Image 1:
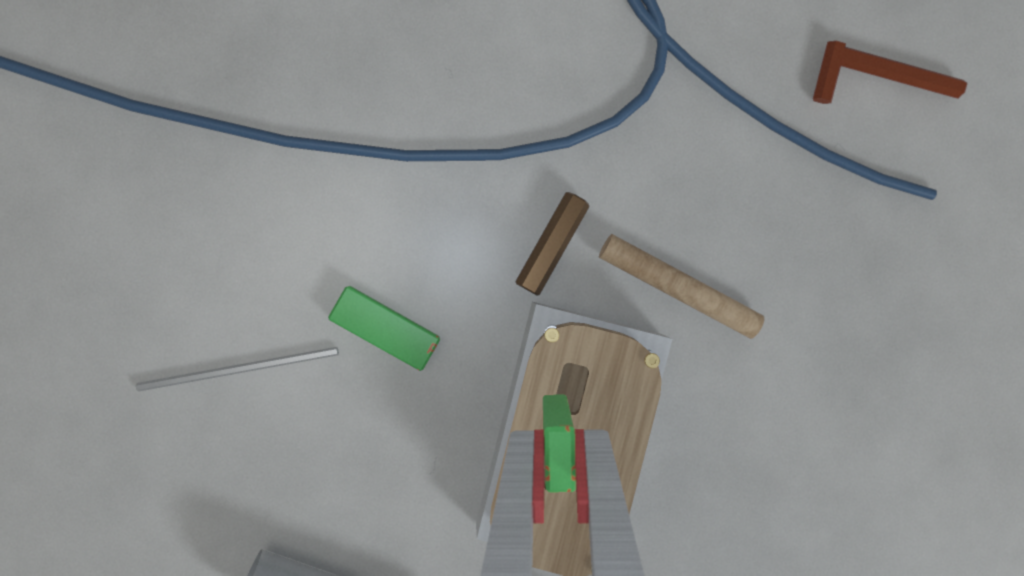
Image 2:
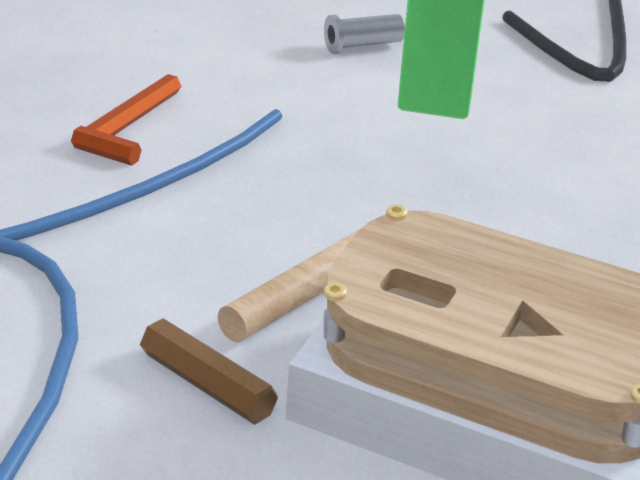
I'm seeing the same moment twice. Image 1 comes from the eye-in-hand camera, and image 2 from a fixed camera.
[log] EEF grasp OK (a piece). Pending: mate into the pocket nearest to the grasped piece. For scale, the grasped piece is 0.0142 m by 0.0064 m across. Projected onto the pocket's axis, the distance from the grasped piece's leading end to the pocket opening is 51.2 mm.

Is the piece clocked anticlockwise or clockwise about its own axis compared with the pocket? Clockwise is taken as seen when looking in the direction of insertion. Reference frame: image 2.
anticlockwise

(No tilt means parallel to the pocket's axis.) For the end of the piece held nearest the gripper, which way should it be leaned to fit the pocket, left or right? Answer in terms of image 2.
left

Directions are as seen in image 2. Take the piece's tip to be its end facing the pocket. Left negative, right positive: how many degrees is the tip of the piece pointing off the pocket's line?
-2°

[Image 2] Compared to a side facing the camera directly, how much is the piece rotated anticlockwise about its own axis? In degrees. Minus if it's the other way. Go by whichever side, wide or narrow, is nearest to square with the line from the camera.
-4

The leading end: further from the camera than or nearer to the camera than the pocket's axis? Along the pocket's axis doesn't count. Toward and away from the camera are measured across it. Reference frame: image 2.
nearer

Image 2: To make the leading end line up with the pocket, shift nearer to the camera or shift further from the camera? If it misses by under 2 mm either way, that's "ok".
further

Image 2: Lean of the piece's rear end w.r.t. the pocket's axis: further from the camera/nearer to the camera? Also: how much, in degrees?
further, 1°

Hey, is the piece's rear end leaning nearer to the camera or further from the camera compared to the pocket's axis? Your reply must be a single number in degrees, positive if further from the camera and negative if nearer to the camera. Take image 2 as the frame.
+1
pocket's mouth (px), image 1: [571, 388]
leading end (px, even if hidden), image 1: [555, 420]
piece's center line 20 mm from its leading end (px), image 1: [557, 438]
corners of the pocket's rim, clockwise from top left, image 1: [564, 361], [590, 367], [578, 416], [552, 409]
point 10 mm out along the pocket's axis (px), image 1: [571, 393]
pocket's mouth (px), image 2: [417, 288]
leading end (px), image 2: [433, 109]
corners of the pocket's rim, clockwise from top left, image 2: [392, 266], [459, 287], [444, 310], [376, 288]
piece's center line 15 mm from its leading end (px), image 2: [441, 42]
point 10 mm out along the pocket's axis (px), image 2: [420, 253]
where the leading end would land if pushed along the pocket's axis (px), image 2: [419, 303]
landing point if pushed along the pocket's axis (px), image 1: [555, 392]
